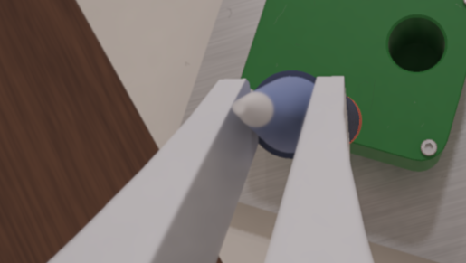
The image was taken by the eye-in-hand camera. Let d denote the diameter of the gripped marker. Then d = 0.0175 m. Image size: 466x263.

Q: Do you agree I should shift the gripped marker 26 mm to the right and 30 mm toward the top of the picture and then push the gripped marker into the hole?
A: No. Swing the gripped marker's top 9.4° toward the top of the picture, pivoting on its bottom. Then make that move, and slide it straight in.
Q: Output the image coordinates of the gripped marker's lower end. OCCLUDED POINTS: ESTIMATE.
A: (334, 120)
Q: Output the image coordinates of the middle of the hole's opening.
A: (416, 43)
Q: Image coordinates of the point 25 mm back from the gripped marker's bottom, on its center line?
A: (323, 119)
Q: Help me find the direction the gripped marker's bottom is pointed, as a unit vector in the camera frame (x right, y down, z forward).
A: [0.07, -0.03, 1.00]
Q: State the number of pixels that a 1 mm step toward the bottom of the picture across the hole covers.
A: 2.8
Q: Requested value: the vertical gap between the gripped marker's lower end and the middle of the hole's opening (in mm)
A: 16
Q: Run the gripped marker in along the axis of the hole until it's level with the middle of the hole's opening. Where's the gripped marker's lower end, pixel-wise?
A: (340, 129)
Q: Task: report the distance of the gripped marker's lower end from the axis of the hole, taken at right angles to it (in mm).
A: 40
